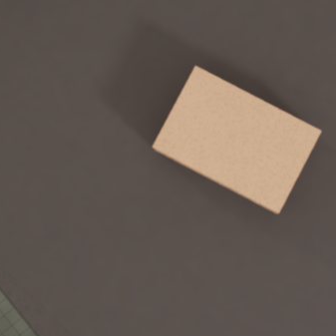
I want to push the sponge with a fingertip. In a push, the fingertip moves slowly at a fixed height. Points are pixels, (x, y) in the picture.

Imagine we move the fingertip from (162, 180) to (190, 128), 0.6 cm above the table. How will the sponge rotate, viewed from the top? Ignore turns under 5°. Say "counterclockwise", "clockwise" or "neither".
clockwise
